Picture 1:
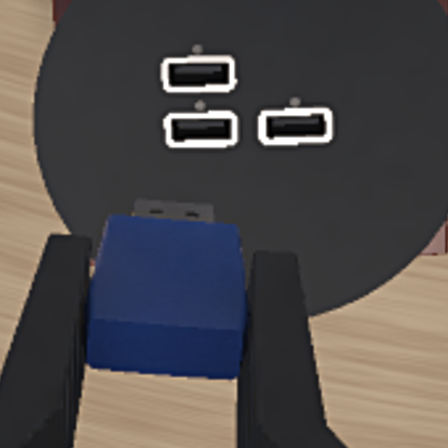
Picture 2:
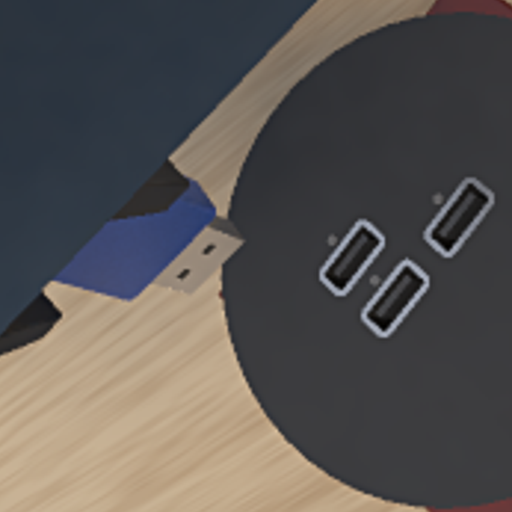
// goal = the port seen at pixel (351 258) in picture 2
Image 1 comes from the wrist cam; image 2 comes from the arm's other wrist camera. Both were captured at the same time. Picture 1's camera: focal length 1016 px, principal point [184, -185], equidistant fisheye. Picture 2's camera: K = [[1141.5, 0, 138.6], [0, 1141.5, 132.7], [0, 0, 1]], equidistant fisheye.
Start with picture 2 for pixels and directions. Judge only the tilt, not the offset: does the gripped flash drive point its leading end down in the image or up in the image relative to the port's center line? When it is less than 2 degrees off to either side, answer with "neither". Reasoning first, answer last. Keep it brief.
Leading end at [210, 257]
20 mm back along its center line: [128, 229]
If it were straight, that would be at [131, 245]
The difference has a component of 15.4 px up in the image
At about 7.46 px/mm, that's 15.4 / 7.46 = 2.1 mm
Its tail end leans asin(2.1 / 20) = 6° that way, so its leading end points down in the image
Answer: down
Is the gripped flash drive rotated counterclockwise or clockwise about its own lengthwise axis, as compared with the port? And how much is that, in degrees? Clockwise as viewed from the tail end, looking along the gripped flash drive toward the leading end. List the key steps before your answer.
Across its leading end, its midline runs from [183, 284] to [238, 230]
Matched to the port, that would run from [186, 288] to [235, 226]
So it's rolled about 7° clockwise
Answer: 7 degrees clockwise
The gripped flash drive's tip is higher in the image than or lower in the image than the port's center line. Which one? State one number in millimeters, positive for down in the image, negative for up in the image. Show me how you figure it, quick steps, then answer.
Leading end at [210, 257], port at [351, 258]
Gap along the axis ≈ 57.9 mm
Pushed straight in, it lands at [370, 281]
Its miss has a component of 19.6 px down in the image
Scale that way ≈ 5.2 px/mm
Offset = 19.6 / 5.2 = 3.8 mm
Answer: 3.8
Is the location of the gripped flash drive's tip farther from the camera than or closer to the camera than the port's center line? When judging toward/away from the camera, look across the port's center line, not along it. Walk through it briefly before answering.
Picture 2: leading end at [210, 257], port at [351, 258]
Picture 1: leading end at [173, 215], port at [198, 74]
Let g be the gap along the axis, d the offset away from picture 2's camera, and s the offset downward in picture 2
s ≈ 3.8 mm
In picture 2 it looks 20.5 mm out along the axis: 0.43 g + 0.9 d - 0.02 s = 20.5
In picture 1 it looks 22.4 mm out along the axis: 0.29 g - 0.68 d + 0.68 s = 22.4
Solving: g = 57.5 mm, d = -4.6 mm
Answer: closer
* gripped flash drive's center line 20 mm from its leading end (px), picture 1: [170, 261]
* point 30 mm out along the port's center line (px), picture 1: [188, 121]
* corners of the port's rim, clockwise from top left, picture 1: [167, 62], [229, 61], [230, 85], [168, 87]
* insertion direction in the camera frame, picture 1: [0.07, -0.03, 1.00]
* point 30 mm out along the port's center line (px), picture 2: [277, 244]
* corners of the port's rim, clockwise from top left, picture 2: [362, 224], [381, 241], [341, 292], [323, 274]
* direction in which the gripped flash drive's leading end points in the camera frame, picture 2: [0.60, 0.27, 0.75]
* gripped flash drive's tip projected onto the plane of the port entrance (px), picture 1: [196, 101]
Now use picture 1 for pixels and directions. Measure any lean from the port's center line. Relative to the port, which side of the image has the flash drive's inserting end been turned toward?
Left
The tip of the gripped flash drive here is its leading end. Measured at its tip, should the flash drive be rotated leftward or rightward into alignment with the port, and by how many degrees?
Rightward, 2°
